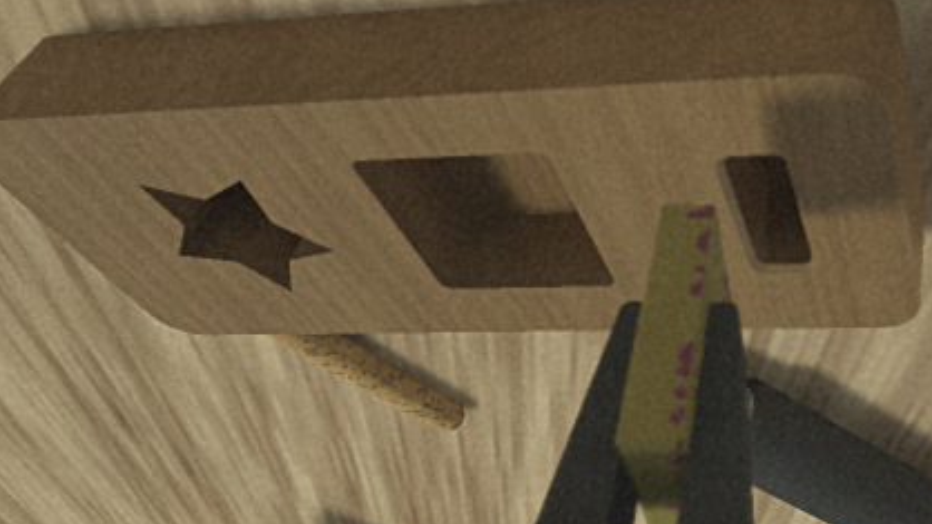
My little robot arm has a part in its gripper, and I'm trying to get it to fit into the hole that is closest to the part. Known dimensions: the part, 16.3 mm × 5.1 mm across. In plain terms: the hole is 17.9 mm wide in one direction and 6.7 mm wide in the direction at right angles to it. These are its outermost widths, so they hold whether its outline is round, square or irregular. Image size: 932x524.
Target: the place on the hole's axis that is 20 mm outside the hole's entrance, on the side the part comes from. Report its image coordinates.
(739, 375)
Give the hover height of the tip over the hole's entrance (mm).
11.5
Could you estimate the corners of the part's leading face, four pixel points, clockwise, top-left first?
(667, 203), (712, 203), (728, 304), (689, 304)
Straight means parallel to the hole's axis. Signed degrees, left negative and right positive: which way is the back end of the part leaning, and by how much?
+4°
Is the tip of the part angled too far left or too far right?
Too far left
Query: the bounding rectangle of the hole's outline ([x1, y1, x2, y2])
[719, 159, 813, 269]
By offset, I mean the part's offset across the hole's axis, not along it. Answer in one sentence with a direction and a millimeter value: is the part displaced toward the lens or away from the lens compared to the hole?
It is displaced 5.9 mm toward the lens.
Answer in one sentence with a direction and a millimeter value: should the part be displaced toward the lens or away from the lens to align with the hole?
It should be displaced 5.9 mm away from the lens.
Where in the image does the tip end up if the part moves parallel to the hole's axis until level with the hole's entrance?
(720, 170)
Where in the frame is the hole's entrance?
(769, 218)
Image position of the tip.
(699, 256)
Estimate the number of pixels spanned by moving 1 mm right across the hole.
9.2
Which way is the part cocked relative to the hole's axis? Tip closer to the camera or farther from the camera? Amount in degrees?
2° farther
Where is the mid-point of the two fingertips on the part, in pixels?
(686, 320)
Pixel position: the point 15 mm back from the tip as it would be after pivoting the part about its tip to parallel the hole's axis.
(667, 392)
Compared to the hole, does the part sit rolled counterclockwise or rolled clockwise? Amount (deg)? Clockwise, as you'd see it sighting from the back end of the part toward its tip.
8° clockwise
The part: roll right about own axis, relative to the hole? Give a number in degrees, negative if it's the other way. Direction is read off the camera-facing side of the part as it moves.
8
